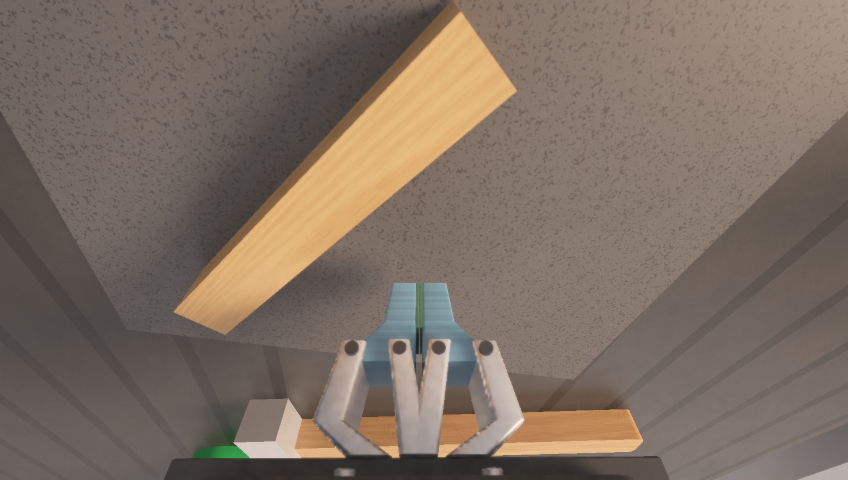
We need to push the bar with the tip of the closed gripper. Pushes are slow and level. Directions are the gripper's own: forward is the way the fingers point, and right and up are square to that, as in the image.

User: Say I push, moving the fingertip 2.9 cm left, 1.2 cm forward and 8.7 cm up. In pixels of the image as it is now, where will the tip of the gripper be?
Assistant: (293, 52)

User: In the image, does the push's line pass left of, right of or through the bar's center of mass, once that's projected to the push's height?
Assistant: Right of it

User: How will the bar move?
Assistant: It slides, and turns counterclockwise by about 35° (seen from above).
